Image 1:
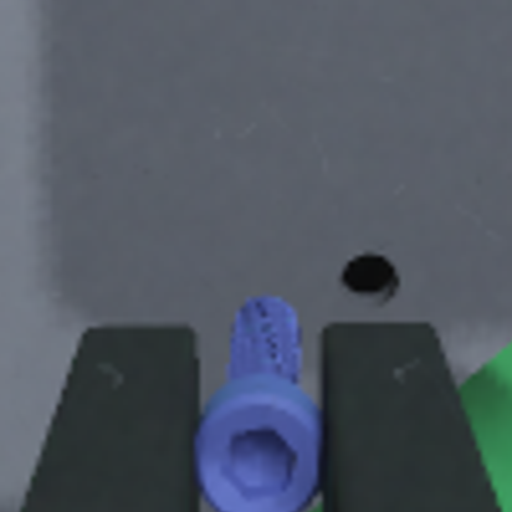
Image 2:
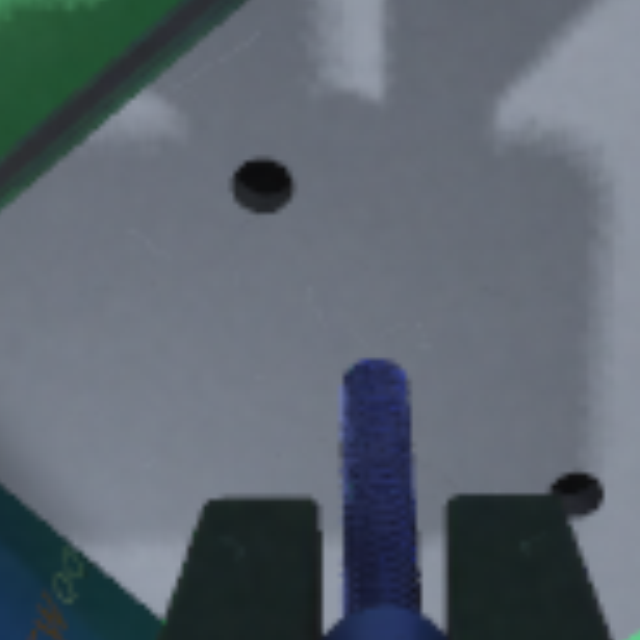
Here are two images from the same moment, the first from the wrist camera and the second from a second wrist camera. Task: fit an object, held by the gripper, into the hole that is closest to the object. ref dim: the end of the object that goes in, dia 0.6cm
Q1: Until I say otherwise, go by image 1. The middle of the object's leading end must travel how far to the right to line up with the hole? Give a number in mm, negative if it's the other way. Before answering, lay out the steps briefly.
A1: Tip at [266, 327], hole at [369, 281]
Gap along the axis ≈ 27.1 mm
Pushed straight in, it lands at [264, 230]
Its miss has a component of 98.3 px to the left
Scale that way ≈ 9.21 px/mm
Offset = 98.3 / 9.21 = 10.7 mm
Final answer: 10.7
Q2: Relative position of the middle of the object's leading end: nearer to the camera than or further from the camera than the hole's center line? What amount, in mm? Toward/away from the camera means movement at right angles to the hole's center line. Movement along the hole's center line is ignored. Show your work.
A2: Image 1: tip at [266, 327], hole at [369, 281]
Image 2: tip at [374, 383], hole at [262, 186]
Let g be the gap along the axis, d the offset away from image 1's camera, and s the offset to the right in image 1
s ≈ -10.7 mm
In image 1 it looks 2.1 mm out along the axis: 0.36 g + 0.93 d + 0.08 s = 2.1
In image 2 it looks 15.5 mm out along the axis: 0.44 g - 0.86 d + 0.25 s = 15.5
Solving: g = 27.1 mm, d = -7.3 mm
Final answer: 7.3 mm nearer
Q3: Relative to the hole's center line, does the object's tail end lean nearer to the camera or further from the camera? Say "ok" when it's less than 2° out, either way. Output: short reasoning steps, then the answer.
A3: Tip at [266, 327]
30 mm back along its center line: [260, 442]
If it were straight, that would be at [269, 490]
The difference has a component of 47.8 px nearer to the camera
At about 13.32 px/mm, that's 47.8 / 13.32 = 3.6 mm
Its tail end leans asin(3.6 / 30) = 7° that way, so its tip points further from the camera
Final answer: Nearer
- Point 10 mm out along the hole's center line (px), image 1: [376, 316]
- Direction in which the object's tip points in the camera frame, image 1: [-0.01, 0.00, 1.00]
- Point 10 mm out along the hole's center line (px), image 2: [255, 232]
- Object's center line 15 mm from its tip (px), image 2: [379, 506]
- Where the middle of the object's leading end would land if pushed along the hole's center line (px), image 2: [375, 237]
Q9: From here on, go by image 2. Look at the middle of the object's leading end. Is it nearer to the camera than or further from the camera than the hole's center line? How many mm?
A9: 5.0 mm further
